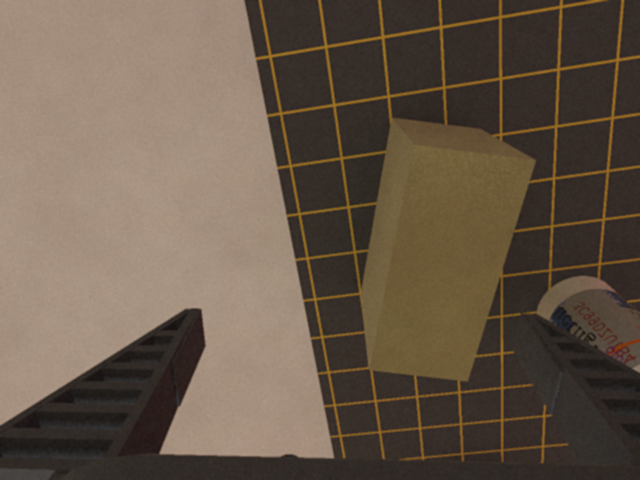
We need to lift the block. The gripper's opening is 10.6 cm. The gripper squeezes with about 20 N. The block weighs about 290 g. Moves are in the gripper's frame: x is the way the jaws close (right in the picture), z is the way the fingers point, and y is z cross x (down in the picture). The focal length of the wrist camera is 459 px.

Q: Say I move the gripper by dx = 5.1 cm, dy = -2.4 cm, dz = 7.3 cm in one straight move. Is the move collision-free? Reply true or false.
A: true

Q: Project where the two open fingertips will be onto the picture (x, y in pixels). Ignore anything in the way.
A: (348, 197) and (578, 199)

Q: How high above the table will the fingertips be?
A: 3.3 cm

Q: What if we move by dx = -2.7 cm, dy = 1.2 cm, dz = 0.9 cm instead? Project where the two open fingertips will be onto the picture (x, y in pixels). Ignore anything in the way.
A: (141, 340) and (428, 345)

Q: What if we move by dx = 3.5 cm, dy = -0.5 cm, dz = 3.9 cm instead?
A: (310, 265) and (569, 269)

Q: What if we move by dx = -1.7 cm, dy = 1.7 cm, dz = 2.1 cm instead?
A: (178, 333) and (445, 338)
